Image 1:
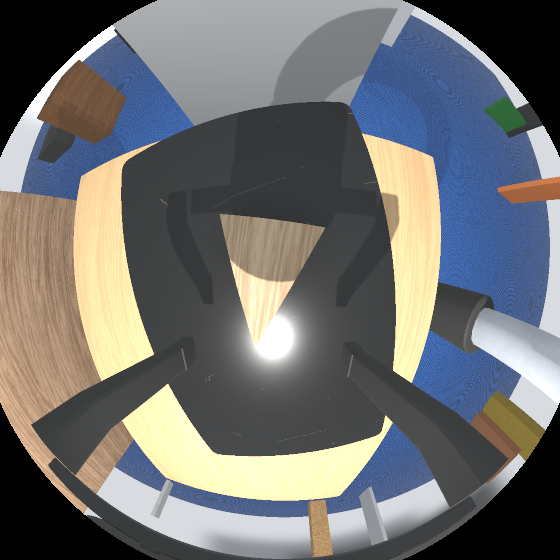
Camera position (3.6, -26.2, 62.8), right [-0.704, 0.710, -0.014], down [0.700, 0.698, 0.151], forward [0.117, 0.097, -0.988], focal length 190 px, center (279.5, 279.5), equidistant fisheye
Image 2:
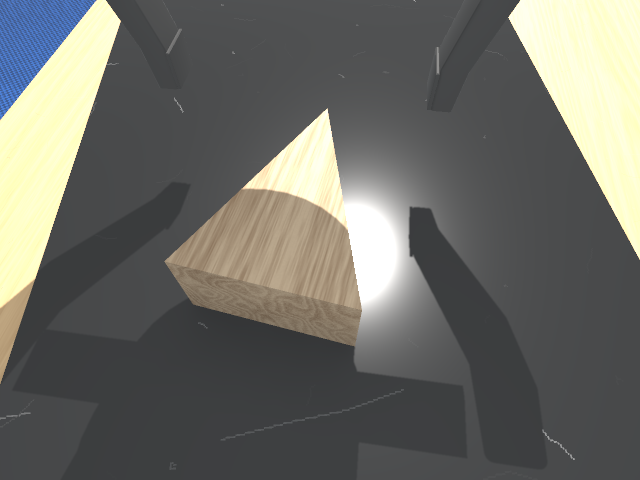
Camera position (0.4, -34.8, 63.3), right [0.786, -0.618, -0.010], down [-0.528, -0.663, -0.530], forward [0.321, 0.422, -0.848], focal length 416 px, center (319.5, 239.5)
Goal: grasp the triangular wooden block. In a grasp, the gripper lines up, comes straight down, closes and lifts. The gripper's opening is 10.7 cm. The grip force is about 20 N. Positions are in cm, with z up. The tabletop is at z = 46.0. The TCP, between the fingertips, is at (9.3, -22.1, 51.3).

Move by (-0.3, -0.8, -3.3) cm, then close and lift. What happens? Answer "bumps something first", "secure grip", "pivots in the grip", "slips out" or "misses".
secure grip

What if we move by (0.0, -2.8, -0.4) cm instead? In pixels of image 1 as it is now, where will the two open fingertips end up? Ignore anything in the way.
(171, 320) and (316, 327)

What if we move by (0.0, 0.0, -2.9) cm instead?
(208, 332) and (332, 336)

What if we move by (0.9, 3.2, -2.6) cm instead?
(228, 363) and (347, 364)

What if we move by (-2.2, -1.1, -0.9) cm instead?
(205, 315) and (351, 318)
